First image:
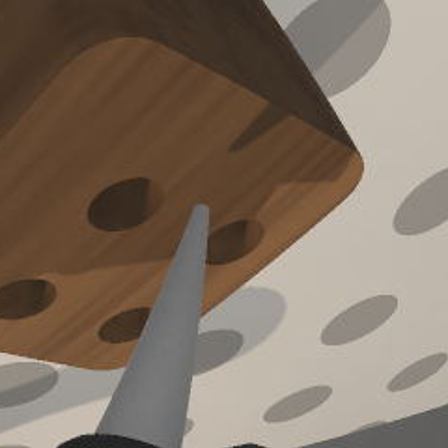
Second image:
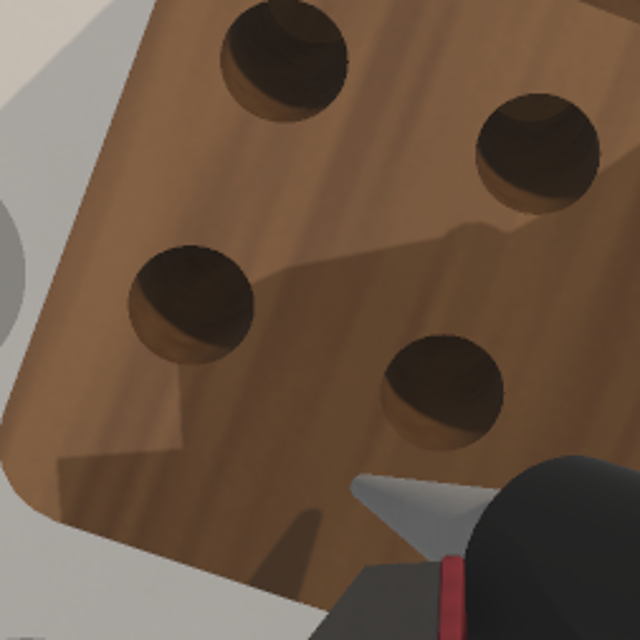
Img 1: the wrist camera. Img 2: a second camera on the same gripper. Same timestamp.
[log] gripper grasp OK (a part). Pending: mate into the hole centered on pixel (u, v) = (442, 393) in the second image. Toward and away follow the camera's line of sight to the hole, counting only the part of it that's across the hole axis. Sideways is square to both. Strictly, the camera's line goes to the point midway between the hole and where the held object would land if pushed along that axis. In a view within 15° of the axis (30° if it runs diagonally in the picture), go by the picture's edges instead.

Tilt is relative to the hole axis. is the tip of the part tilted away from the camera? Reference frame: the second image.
yes

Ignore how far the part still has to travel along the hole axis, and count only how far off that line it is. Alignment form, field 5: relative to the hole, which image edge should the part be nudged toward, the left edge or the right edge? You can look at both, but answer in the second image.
Right edge

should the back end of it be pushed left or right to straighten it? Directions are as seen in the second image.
left

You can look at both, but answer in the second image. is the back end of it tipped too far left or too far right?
right

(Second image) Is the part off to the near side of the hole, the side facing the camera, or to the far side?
far
